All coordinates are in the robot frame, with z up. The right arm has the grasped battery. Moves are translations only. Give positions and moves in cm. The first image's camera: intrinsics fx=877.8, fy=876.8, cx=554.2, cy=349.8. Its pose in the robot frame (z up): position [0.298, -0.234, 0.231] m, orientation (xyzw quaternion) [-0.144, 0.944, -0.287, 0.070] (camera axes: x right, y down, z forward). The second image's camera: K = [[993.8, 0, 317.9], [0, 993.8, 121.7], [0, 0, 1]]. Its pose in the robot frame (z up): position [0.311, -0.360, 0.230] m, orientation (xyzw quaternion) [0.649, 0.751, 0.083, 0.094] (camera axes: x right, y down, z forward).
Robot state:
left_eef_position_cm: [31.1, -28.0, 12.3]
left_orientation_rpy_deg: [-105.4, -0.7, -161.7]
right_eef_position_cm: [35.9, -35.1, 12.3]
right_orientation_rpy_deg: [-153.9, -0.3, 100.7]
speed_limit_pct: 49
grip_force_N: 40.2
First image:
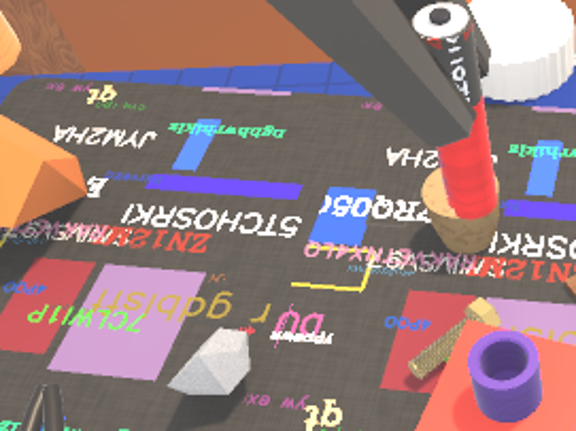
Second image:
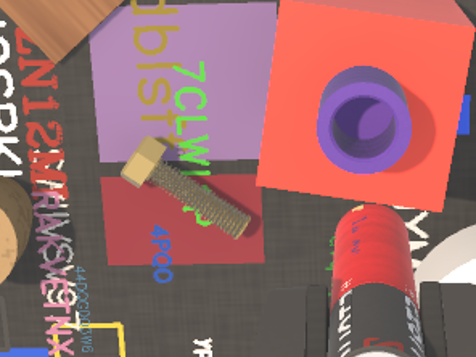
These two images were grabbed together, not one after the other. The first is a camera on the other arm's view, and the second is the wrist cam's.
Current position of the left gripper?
[31.1, -28.0, 12.3]
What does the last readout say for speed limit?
49%
